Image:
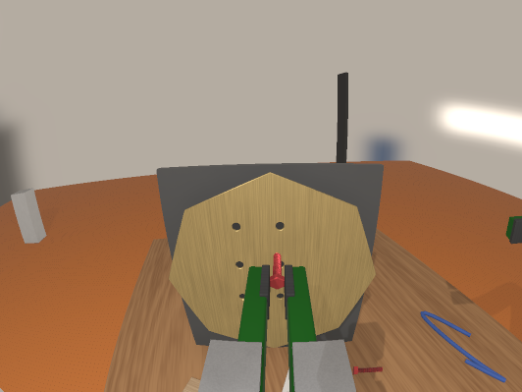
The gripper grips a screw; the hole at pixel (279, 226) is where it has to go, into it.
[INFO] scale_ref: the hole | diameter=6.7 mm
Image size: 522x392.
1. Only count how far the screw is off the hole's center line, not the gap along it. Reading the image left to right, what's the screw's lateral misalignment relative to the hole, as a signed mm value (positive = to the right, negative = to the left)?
-3.8 mm

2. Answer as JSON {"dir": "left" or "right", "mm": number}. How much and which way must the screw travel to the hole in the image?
{"dir": "right", "mm": 3.8}

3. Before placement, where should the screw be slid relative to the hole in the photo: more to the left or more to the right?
It should be slid more to the right.

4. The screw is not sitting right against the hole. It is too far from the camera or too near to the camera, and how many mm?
Too far from the camera, by 18.5 mm.

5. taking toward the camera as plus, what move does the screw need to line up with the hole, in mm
+18.5 mm

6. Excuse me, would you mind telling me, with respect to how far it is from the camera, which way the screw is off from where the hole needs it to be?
Too far from the camera
